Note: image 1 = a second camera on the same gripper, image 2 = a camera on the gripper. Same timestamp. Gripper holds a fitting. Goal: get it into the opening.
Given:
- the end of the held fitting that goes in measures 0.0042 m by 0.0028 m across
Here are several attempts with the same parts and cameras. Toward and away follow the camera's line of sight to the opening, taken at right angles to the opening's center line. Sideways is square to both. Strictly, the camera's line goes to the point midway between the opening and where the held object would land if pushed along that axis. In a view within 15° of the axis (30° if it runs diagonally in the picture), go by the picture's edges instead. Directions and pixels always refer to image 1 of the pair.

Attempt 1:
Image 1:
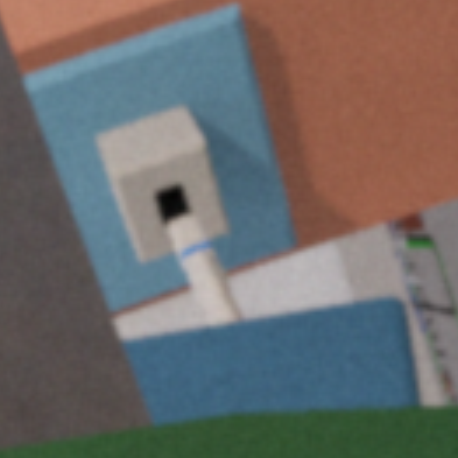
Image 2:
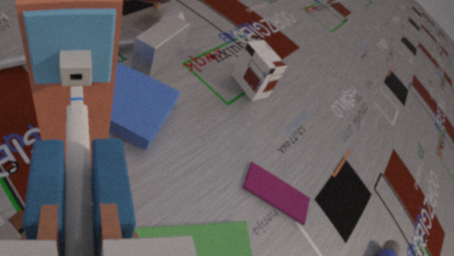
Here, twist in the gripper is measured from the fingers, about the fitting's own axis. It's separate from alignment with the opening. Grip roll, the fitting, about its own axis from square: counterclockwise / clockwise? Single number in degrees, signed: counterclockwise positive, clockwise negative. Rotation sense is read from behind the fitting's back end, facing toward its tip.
0
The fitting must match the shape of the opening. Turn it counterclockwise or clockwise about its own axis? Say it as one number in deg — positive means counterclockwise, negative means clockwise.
0
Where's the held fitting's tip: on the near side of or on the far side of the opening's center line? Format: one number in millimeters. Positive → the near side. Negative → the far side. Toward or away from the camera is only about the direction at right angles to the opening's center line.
0
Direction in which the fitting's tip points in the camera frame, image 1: [-0.26, -0.64, 0.72]

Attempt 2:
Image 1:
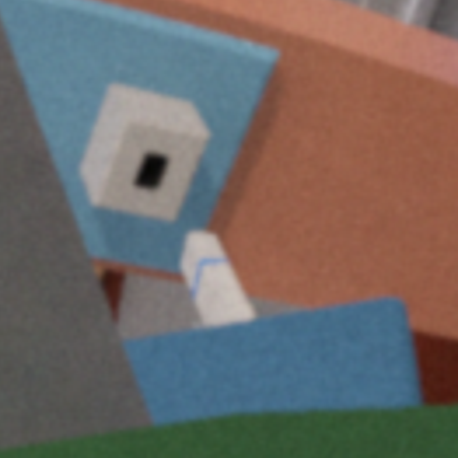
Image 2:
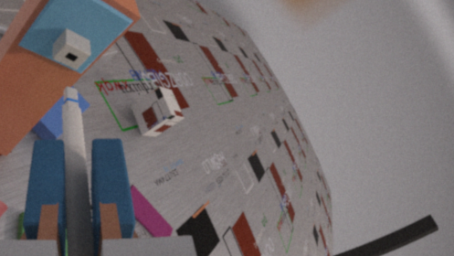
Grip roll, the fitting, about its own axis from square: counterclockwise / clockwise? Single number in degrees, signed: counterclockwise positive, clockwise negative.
-26
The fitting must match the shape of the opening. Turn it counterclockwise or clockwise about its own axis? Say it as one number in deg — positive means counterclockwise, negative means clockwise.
-9
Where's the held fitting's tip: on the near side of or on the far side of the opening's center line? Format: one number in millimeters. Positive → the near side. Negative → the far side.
-1
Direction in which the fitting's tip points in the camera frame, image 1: [-0.23, -0.61, 0.76]

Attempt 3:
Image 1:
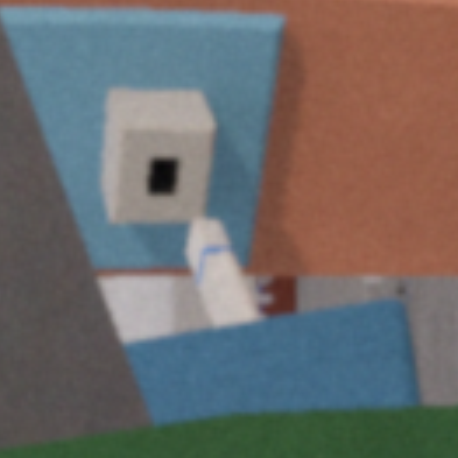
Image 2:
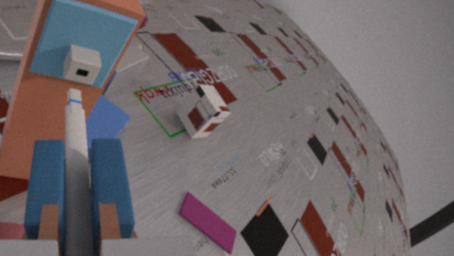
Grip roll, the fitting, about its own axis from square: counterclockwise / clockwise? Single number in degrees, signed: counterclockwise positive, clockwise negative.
-23
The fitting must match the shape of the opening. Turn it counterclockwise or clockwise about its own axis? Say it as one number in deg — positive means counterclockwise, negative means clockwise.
3
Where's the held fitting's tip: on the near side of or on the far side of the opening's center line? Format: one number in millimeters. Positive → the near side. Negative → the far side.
-3
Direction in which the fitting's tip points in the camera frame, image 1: [-0.21, -0.64, 0.74]

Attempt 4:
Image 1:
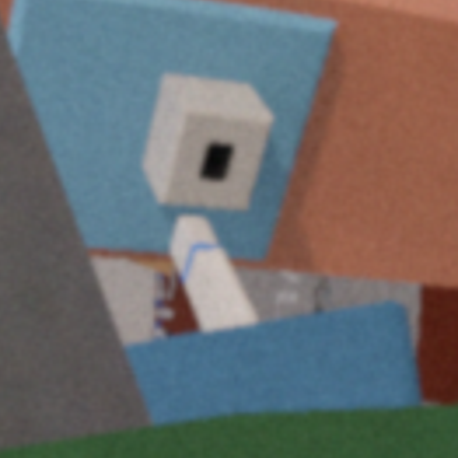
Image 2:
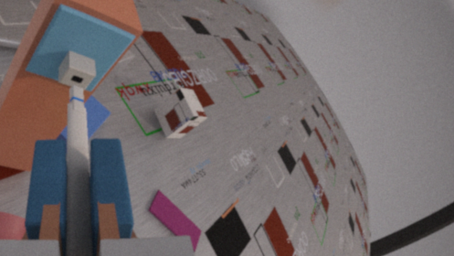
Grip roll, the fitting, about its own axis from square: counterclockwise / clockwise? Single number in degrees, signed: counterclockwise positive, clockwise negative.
-29
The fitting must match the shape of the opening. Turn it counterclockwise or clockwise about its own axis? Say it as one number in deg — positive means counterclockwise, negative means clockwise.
1
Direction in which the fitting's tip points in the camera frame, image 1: [-0.26, -0.64, 0.73]
